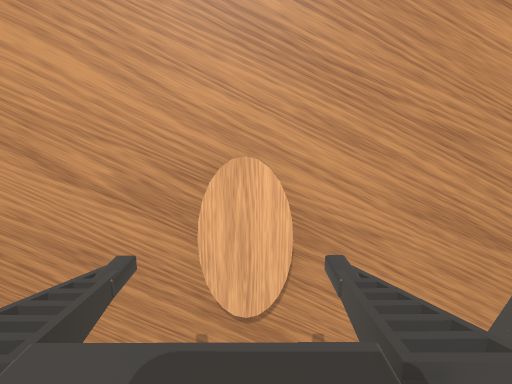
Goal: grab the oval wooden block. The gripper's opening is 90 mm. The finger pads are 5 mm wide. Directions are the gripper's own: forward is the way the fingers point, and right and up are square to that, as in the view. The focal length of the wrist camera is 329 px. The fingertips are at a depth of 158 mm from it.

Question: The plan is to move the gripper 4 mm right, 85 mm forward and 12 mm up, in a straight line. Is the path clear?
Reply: Yes.
